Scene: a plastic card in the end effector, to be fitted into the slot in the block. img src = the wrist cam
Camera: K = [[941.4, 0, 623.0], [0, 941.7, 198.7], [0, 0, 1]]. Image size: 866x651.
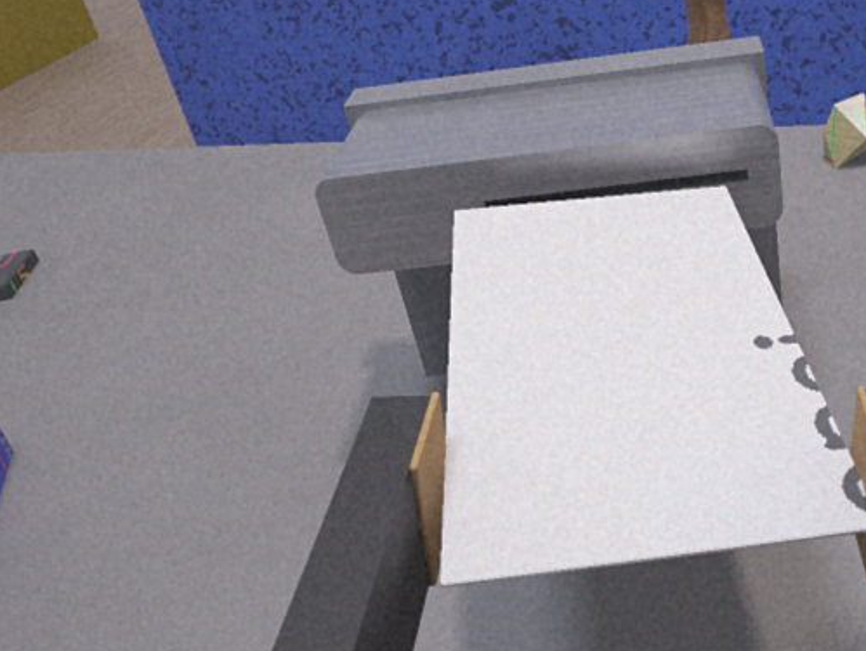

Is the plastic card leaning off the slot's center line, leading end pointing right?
No
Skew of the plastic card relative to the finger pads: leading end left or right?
Left
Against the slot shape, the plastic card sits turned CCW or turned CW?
CW
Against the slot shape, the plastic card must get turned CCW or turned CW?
CCW
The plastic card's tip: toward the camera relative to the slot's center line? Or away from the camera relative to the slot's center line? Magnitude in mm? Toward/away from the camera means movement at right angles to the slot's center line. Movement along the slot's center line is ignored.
Toward, 3.1 mm
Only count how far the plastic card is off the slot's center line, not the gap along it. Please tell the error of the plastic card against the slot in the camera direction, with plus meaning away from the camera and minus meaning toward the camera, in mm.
-3.1 mm
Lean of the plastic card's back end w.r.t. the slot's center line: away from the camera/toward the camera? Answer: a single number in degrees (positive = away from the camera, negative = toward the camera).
1
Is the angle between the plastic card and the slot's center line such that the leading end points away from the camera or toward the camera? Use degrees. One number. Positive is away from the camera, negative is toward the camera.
-1
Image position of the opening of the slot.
(615, 190)
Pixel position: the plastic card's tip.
(592, 200)
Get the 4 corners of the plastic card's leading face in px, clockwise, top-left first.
(461, 209), (718, 186), (718, 190), (462, 213)
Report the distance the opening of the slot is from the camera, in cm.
19.8 cm
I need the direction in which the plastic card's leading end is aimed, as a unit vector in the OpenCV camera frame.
[-0.13, -0.50, 0.86]
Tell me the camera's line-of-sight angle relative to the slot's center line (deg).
28°
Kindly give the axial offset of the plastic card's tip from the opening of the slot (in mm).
10.1 mm
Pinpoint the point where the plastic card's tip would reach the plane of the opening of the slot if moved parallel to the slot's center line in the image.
(593, 176)
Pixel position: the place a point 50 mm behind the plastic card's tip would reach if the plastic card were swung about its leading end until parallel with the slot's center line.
(581, 359)
